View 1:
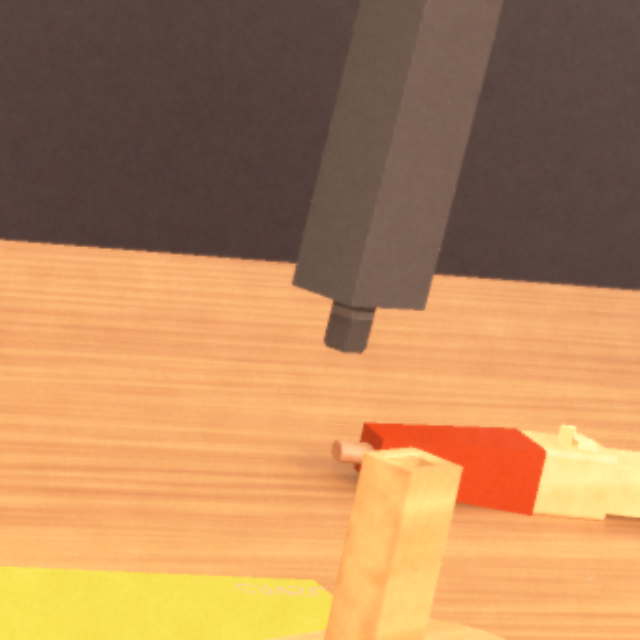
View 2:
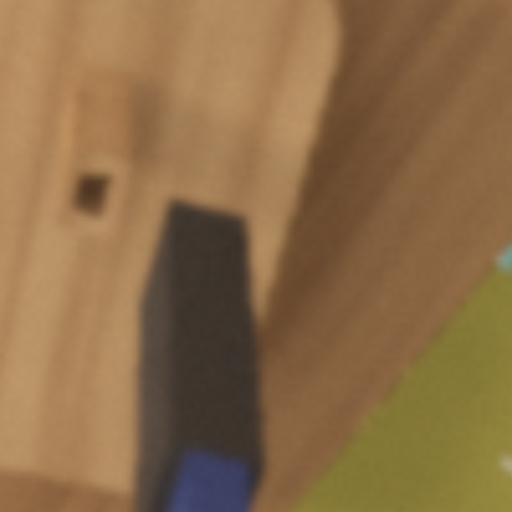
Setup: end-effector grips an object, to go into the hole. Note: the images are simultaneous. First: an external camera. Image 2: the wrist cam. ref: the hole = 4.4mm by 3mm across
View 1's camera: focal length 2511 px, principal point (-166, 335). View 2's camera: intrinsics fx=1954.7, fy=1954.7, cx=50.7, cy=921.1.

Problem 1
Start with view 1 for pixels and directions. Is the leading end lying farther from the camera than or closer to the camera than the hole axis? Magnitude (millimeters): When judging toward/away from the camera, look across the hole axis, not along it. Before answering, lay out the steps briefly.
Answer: View 1: leading end at (345, 349), hole at (413, 459)
View 2: leading end at (192, 237), hole at (92, 195)
Let g be the gap along the axis, d the offset away from view 1's camera, and s the offset to the right in view 1
s ≈ -7.9 mm
In view 1 it looks 8.4 mm out along the axis: 0.97 g + 0.24 d = 8.4
In view 2 it looks 3.3 mm out along the axis: 0.33 g + 0.85 d + 0.42 s = 3.3
Solving: g = 7.4 mm, d = 4.9 mm
So: 4.9 mm farther
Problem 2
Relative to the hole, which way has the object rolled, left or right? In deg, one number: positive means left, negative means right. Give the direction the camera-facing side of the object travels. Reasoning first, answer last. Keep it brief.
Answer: Across its leading end, its midline runs from (336, 346) to (353, 353)
Matched to the hole, that would run from (336, 346) to (354, 353)
So it's rolled about 2° left
So: 2
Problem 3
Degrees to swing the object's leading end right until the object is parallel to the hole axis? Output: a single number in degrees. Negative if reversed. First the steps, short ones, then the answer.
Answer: Leading end at (345, 349)
30 mm back along its center line: (426, 23)
If it were straight, that would be at (414, 21)
The difference has a component of 11.8 px right
At about 11.63 px/mm, that's 11.8 / 11.63 = 1.0 mm
Its rear end leans asin(1.0 / 30) = 2° that way, so its leading end points left
So: 2
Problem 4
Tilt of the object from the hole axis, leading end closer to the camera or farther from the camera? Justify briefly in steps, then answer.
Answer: Leading end at (345, 349)
30 mm back along its center line: (426, 23)
If it were straight, that would be at (414, 21)
The difference has a component of 1.3 px farther from the camera
At about 0.93 px/mm, that's 1.3 / 0.93 = 1.4 mm
Its rear end leans asin(1.4 / 30) = 3° that way, so its leading end points closer to the camera
So: Closer
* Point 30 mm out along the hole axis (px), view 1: (486, 128)
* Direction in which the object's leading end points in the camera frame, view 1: [-0.20, 0.96, 0.20]
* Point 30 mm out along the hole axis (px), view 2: (87, 323)
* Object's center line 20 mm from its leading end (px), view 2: (194, 339)
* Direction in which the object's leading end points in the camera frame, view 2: [0.04, -0.68, 0.73]
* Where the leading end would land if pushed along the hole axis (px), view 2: (190, 208)
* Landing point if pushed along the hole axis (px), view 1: (328, 428)
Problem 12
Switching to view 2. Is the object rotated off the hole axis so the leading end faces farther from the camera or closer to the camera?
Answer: Closer
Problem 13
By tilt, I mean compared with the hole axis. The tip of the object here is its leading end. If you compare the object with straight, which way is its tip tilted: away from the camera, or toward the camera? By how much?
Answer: Toward the camera, 3 degrees
